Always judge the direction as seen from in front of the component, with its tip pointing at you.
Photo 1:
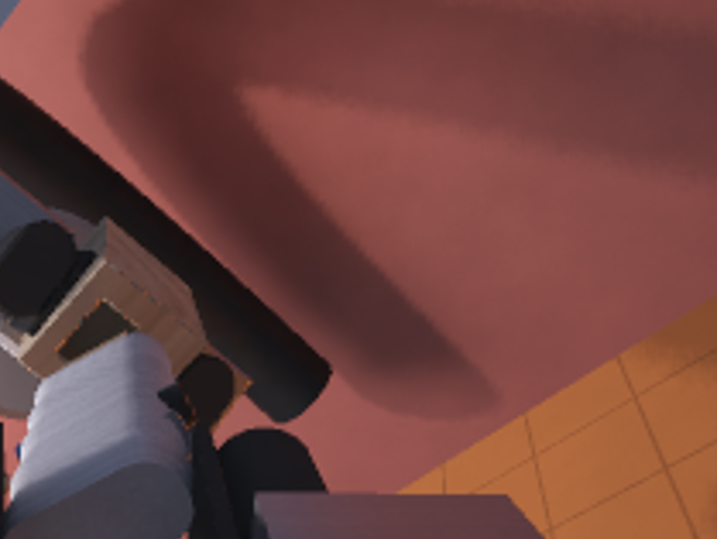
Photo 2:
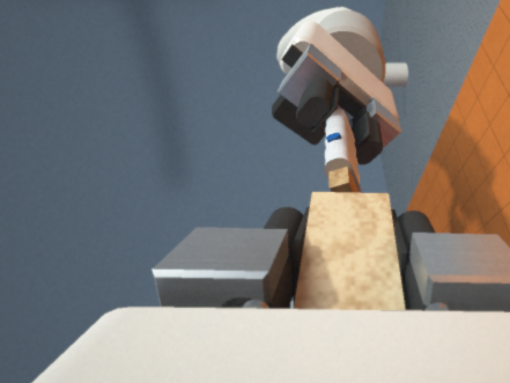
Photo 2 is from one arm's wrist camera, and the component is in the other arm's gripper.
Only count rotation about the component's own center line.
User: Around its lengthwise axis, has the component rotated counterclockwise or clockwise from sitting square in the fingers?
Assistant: clockwise
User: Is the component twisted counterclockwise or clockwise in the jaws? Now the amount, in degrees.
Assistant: clockwise, 31 deg
